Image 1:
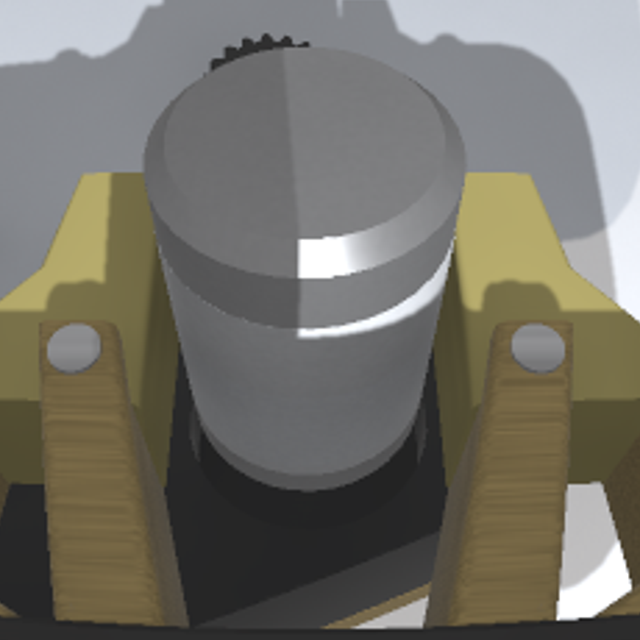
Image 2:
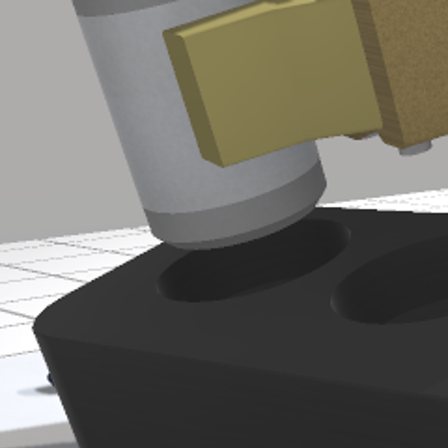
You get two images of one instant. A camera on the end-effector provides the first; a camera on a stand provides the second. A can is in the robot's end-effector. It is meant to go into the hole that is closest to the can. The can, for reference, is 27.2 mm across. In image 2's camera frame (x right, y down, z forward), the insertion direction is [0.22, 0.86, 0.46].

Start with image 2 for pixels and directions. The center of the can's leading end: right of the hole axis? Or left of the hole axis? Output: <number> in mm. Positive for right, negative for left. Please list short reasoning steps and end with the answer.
Leading end at (242, 218), hole at (253, 258)
Gap along the axis ≈ 6.6 mm
Pushed straight in, it lands at (255, 258)
Its miss has a component of 1.8 px right
Scale that way ≈ 6.58 px/mm
Offset = 1.8 / 6.58 = 0.3 mm
So: +0.3
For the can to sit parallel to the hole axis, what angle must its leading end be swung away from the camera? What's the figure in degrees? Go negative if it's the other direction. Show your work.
Leading end at (242, 218)
30 mm back along its center line: (181, 20)
If it were straight, that would be at (181, 20)
The difference has a component of 0.2 px towards the camera
At about 1.16 px/mm, that's 0.2 / 1.16 = 0.2 mm
Its rear end leans asin(0.2 / 30) = 0° that way
So: 0
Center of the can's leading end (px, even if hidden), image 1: (307, 395)
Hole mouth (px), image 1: (308, 418)
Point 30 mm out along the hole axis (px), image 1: (309, 278)
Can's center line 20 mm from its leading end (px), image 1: (306, 299)
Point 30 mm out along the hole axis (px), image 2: (193, 66)
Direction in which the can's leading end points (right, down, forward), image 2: [0.21, 0.86, 0.46]
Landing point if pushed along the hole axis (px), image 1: (307, 420)
